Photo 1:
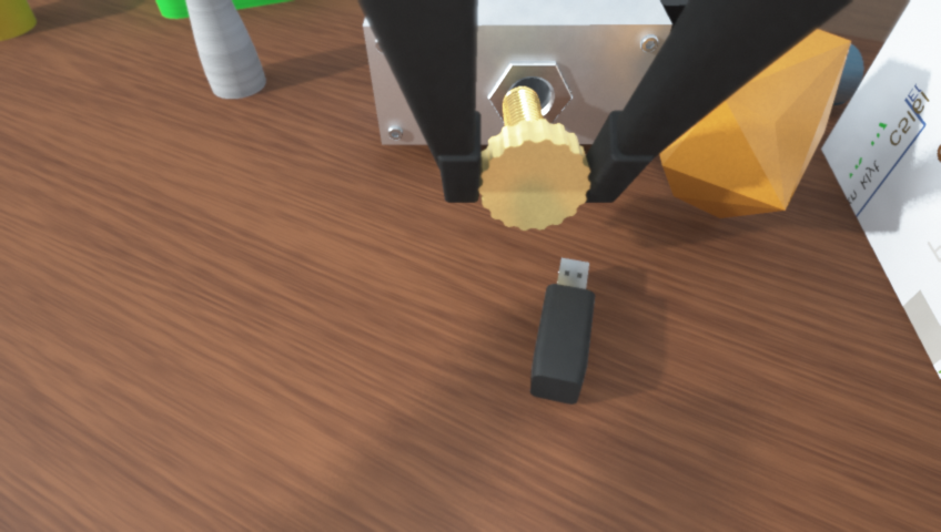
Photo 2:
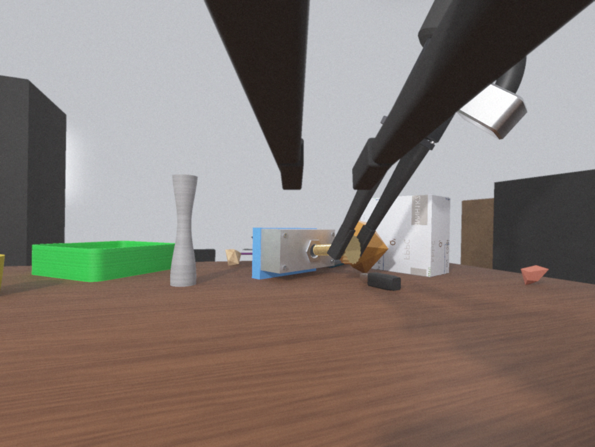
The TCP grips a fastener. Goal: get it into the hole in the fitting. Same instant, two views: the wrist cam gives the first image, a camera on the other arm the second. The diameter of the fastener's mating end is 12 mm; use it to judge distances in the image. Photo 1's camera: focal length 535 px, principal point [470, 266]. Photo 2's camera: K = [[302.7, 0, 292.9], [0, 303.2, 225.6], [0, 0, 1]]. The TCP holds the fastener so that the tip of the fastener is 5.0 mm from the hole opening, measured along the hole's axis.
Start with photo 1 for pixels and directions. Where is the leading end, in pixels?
[520, 103]

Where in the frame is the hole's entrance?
[530, 98]

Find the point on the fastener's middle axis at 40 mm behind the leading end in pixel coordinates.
[532, 176]

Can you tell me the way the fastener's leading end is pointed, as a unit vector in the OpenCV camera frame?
[-0.01, -0.70, 0.71]

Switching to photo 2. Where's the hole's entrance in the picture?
[314, 251]

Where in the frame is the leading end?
[316, 250]

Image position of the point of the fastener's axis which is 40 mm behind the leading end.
[348, 249]

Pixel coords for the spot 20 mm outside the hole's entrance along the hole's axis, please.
[329, 252]

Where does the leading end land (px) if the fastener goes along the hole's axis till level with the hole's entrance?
[312, 249]

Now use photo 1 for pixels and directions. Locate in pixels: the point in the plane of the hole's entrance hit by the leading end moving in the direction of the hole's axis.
[519, 94]

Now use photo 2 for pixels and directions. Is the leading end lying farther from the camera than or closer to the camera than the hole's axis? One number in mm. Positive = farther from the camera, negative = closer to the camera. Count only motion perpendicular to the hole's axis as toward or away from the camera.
-4

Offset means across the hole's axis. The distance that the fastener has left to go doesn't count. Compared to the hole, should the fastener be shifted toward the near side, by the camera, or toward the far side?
Toward the far side, 4 mm.

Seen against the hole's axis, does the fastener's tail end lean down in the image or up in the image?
Up

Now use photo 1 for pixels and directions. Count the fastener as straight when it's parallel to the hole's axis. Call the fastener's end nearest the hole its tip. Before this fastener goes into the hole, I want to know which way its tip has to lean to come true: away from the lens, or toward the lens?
Toward the lens

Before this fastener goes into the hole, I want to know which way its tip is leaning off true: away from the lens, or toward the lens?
Away from the lens
